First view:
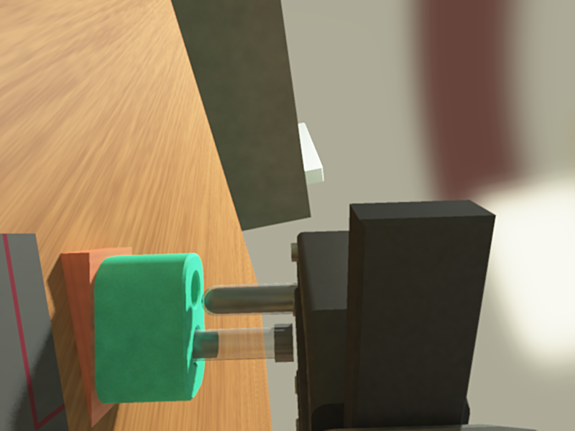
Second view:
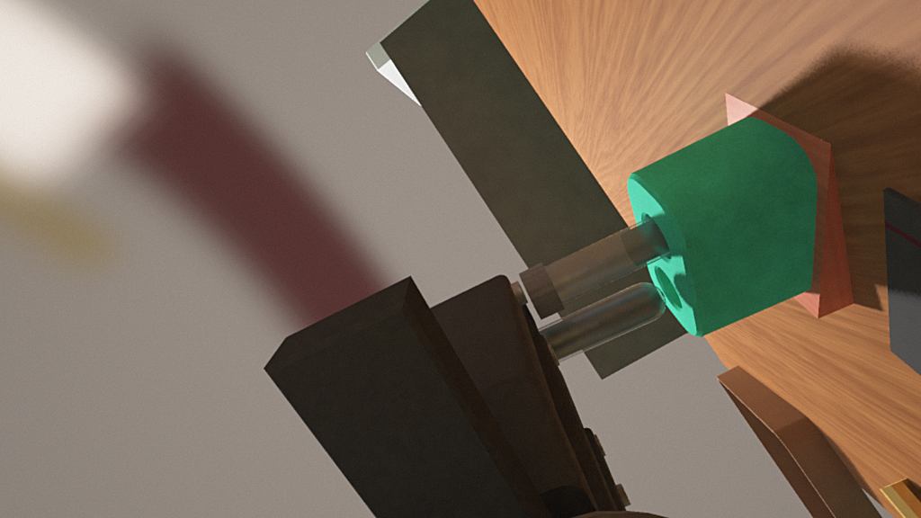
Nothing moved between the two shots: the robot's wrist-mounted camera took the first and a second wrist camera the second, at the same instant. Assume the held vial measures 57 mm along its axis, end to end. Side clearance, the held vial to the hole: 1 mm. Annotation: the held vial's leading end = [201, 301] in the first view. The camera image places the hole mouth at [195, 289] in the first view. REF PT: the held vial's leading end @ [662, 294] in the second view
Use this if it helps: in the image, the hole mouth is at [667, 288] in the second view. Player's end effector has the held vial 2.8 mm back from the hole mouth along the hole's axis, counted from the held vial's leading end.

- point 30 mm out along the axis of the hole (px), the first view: [285, 286]
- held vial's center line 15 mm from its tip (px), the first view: [248, 299]
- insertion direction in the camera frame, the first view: [-1.00, 0.03, 0.00]
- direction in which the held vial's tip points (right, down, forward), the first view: [-1.00, 0.03, 0.00]
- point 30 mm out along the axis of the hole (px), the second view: [559, 337]
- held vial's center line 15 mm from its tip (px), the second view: [605, 319]
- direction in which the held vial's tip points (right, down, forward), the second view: [0.89, -0.44, -0.13]
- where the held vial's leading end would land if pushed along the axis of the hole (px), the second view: [673, 289]
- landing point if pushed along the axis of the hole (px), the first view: [193, 301]

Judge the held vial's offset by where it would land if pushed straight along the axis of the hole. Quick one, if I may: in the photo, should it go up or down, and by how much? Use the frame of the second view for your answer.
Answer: Up, 0.7 mm

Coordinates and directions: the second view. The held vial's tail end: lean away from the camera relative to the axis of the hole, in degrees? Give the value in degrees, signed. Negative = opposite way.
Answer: 0

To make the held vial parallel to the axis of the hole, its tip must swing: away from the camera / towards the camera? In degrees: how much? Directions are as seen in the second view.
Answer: 0°

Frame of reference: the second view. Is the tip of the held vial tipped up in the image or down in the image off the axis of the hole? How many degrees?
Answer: 0°

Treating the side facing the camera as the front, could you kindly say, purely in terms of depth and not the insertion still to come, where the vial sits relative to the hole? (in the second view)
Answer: In front of it

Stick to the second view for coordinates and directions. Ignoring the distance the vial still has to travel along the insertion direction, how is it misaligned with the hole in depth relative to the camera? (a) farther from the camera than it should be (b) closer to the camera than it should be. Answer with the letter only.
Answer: b
